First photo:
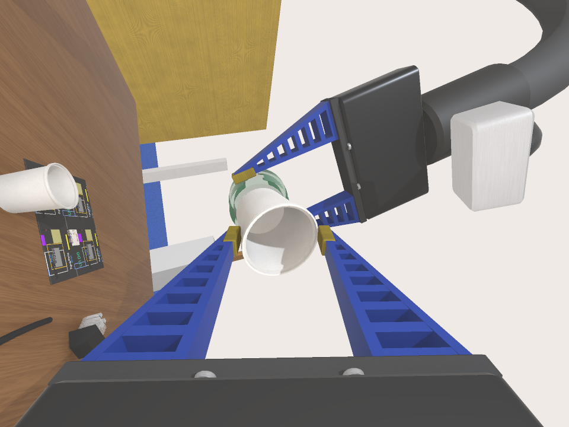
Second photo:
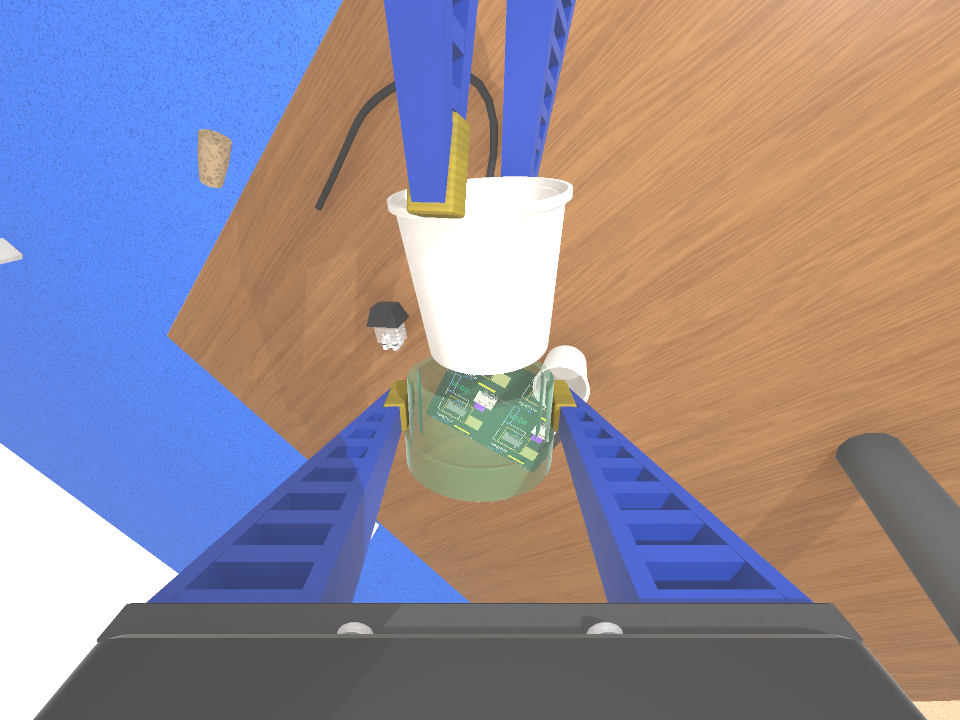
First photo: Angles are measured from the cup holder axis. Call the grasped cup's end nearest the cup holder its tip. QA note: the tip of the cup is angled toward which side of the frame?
Left
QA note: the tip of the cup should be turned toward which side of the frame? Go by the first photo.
Right
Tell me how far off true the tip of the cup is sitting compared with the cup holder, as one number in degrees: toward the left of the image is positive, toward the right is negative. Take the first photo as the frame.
12°
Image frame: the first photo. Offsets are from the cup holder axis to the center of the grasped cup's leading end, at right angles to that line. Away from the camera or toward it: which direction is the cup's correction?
Away from the camera.
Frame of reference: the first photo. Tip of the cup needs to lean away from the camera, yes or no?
Yes
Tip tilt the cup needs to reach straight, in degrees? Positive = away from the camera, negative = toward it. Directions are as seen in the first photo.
+2°
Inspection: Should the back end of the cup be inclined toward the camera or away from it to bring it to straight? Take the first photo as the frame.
The back end should be inclined 2° toward the camera.
